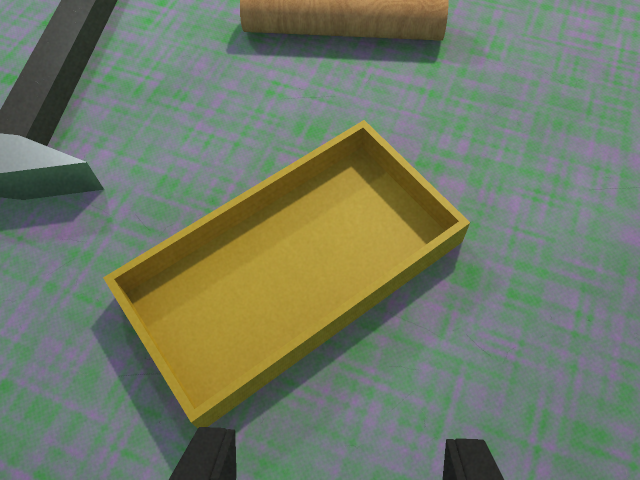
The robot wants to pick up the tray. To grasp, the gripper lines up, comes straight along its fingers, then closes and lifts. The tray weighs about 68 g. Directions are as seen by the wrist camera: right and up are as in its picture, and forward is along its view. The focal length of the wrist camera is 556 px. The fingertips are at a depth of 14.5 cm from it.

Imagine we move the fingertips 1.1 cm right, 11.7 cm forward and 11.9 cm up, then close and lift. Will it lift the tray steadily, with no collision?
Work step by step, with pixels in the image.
Open fingertips: (296, 106) and (410, 108)
Their height above the table: 6.4 cm
Way in: clear.
Between the pads: nothing. They close 6.5 cm to the side of it.
Answer: No.

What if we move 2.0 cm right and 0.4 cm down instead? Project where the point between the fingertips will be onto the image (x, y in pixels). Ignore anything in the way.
(415, 471)

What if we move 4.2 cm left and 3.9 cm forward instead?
(206, 411)
